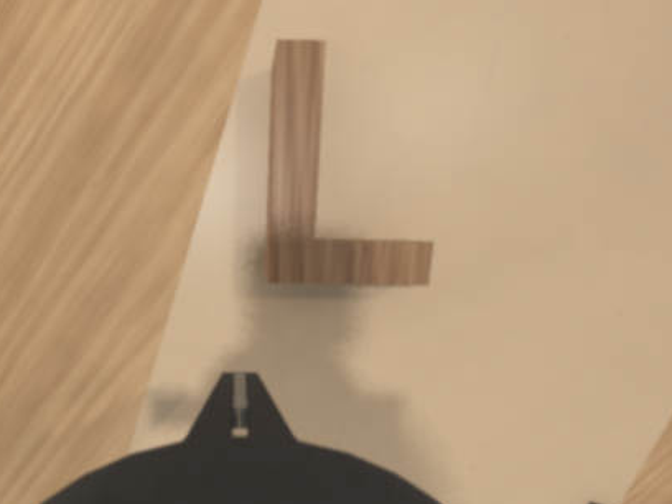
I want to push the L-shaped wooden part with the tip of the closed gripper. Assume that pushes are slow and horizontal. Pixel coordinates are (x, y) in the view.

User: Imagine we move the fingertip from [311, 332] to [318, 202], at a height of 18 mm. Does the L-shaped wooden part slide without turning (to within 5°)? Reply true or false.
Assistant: true
